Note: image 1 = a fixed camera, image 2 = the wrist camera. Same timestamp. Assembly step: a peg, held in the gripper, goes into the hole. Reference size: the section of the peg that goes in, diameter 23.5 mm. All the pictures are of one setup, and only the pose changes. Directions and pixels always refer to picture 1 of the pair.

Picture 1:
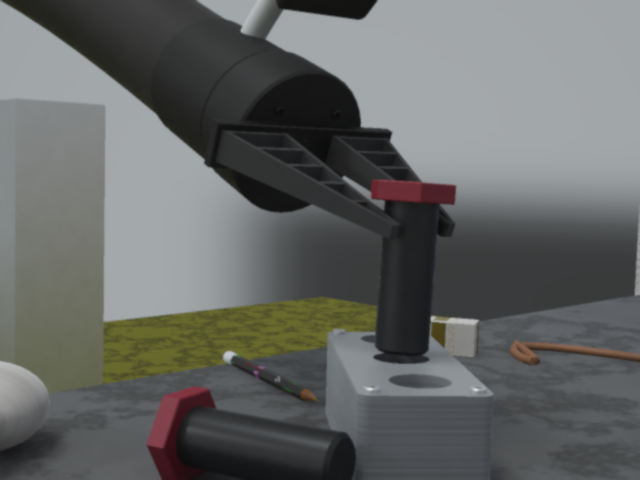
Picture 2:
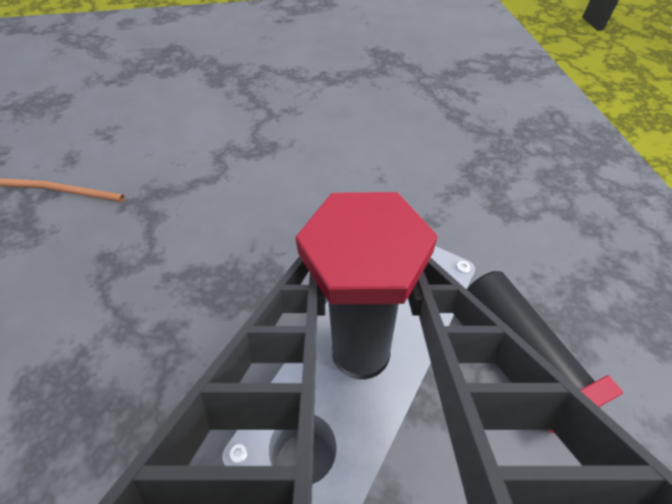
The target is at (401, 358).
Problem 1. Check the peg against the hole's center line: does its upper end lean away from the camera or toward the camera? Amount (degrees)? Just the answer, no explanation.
Away, 2 deg
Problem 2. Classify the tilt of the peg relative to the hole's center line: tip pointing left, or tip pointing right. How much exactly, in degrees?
Left, 2 deg
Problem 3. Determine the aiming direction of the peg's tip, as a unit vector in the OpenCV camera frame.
[-0.07, 1.00, 0.05]

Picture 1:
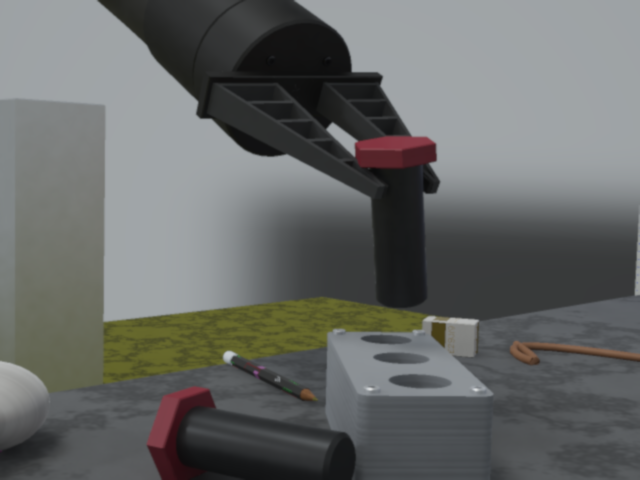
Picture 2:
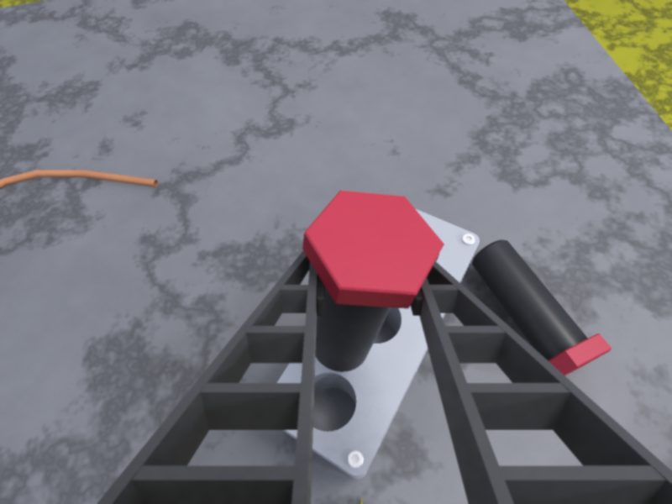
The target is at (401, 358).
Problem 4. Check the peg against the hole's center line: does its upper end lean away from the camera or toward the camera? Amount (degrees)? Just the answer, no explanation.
Toward, 11 deg
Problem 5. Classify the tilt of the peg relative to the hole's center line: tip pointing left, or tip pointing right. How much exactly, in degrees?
Right, 4 deg
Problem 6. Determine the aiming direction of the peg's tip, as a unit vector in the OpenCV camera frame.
[0.07, 0.96, 0.25]

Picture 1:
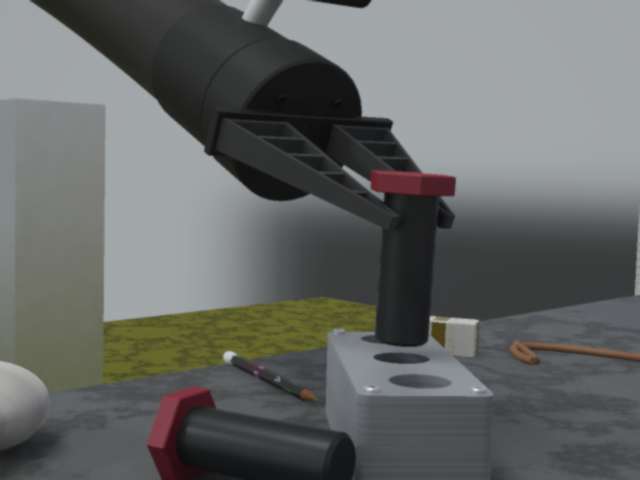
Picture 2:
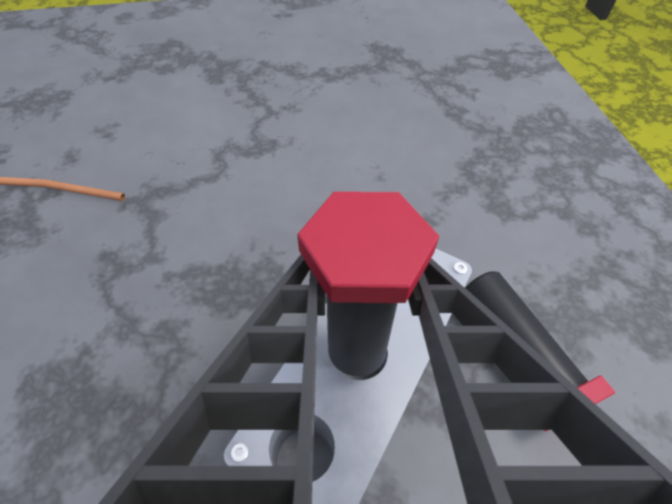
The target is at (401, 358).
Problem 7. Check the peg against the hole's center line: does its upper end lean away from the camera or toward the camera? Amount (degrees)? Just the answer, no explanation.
Toward, 1 deg
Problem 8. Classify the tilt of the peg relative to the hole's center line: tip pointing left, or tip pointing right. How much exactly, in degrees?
Left, 2 deg
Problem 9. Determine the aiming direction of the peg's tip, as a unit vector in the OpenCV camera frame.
[-0.06, 0.99, 0.10]

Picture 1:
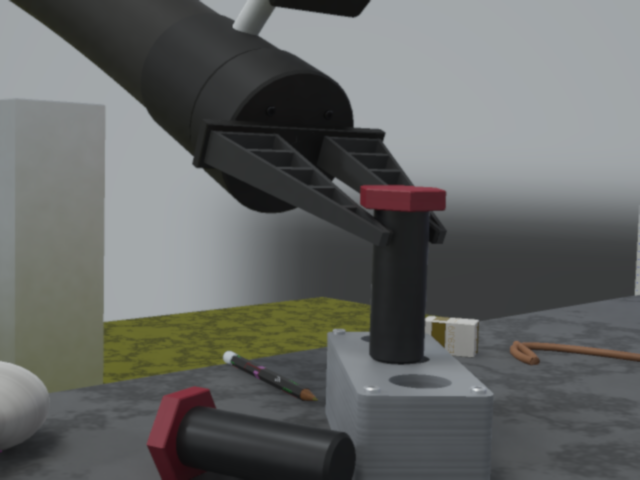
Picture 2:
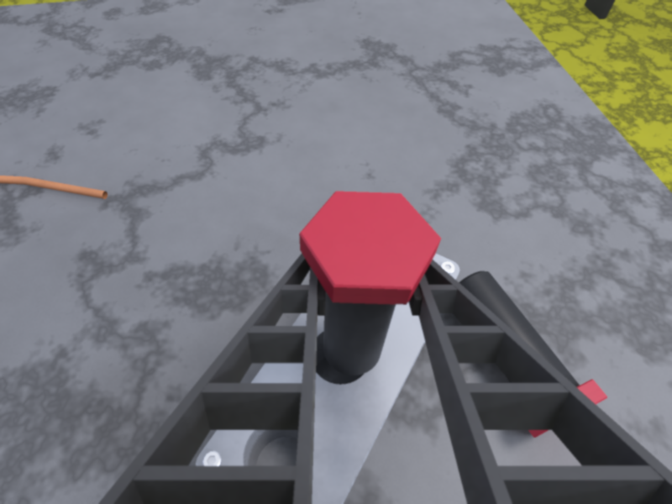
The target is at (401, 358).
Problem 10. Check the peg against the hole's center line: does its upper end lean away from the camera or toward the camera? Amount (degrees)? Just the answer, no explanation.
Toward, 2 deg
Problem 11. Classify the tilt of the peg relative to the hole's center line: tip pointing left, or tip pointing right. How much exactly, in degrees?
0 deg
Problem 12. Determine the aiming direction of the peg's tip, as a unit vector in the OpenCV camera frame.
[-0.03, 0.99, 0.12]
